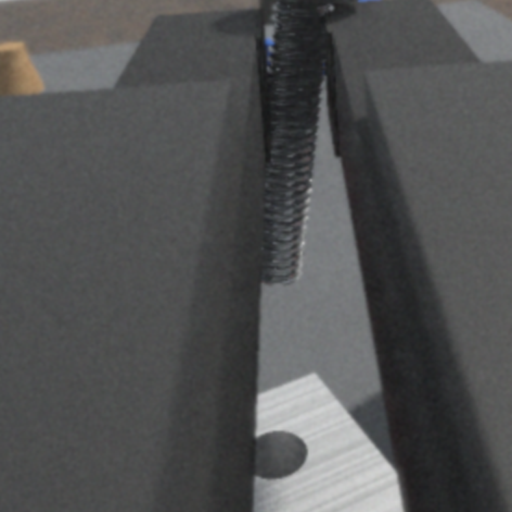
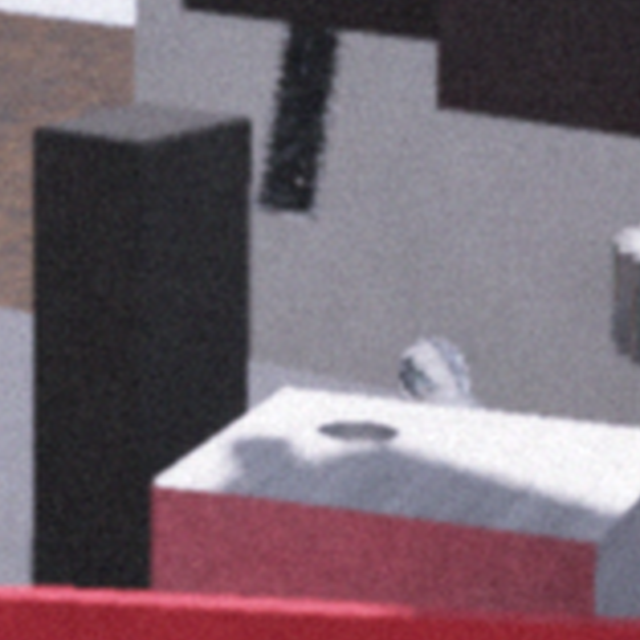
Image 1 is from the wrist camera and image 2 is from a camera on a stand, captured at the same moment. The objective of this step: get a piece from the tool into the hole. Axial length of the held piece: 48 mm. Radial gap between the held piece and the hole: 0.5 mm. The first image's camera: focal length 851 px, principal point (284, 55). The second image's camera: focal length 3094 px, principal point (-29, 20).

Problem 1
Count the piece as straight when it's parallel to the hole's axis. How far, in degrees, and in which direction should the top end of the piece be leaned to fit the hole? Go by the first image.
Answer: 11° to the left
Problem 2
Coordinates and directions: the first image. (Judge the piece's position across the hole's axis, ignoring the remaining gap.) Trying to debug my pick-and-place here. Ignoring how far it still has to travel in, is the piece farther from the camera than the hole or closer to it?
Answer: Farther
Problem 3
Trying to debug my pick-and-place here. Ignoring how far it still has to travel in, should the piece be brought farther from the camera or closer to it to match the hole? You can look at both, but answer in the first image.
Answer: Closer
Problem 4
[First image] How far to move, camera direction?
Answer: 12.4 mm toward the camera.
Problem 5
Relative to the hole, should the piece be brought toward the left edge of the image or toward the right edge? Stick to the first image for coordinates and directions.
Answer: It should be brought toward the left edge.
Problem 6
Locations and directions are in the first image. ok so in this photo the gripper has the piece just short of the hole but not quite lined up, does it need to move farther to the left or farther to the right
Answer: farther to the left
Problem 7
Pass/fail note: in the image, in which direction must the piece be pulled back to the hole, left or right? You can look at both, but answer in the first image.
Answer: Left
